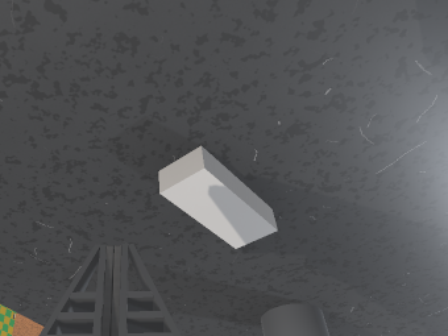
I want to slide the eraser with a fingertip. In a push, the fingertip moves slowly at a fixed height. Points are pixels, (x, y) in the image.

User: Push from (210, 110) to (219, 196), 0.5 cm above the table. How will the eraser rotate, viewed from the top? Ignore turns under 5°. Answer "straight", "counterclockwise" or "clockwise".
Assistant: counterclockwise
